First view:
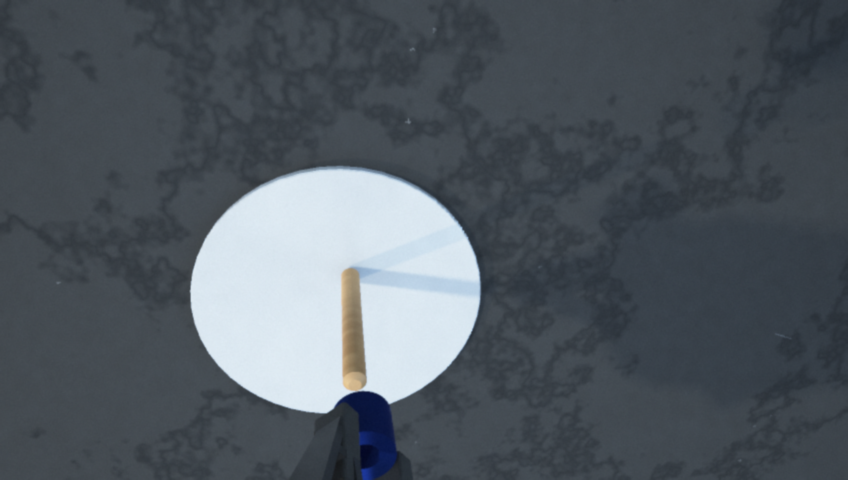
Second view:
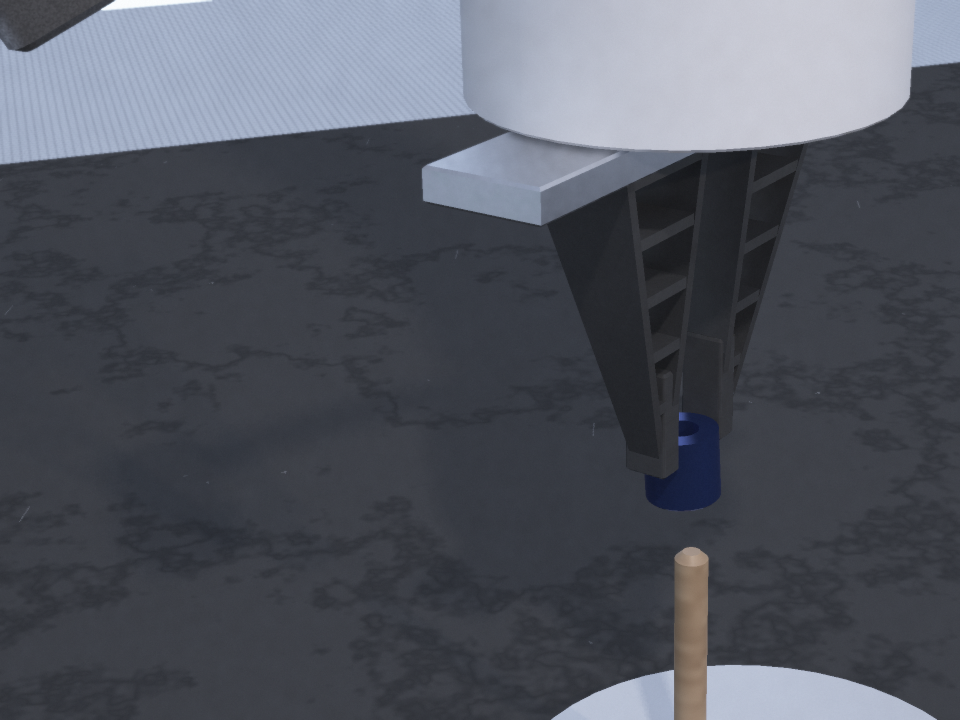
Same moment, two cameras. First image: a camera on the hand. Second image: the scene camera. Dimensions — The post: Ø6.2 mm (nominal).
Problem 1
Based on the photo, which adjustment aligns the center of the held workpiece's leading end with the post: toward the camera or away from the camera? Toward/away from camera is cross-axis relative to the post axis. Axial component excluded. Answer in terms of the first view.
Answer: away

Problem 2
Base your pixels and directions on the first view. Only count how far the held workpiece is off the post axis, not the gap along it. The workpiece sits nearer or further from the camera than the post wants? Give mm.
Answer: Nearer, 1.2 mm.

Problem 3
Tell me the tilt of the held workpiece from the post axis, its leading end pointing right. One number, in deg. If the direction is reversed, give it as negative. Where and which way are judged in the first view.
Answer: -1

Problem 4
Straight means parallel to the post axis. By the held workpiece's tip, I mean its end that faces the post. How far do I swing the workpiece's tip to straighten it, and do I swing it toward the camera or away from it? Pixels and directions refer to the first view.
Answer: 2°, toward the camera

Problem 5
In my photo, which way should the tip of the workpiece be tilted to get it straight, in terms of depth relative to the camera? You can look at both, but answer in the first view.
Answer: Toward the camera
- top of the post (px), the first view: x=354, y=385
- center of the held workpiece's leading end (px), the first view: x=361, y=413
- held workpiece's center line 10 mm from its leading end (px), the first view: x=363, y=445
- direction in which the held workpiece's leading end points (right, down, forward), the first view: [-0.14, -0.40, 0.91]
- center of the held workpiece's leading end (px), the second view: x=683, y=494
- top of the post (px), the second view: x=691, y=551
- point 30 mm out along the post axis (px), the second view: x=692, y=403
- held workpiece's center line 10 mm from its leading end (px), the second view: x=681, y=445
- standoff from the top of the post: 11.4 mm
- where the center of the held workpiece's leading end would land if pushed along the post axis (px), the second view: x=682, y=549
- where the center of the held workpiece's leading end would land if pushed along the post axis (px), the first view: x=359, y=381

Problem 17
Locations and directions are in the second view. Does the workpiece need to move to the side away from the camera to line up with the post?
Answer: No

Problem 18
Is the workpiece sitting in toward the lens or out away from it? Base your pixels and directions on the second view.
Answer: out
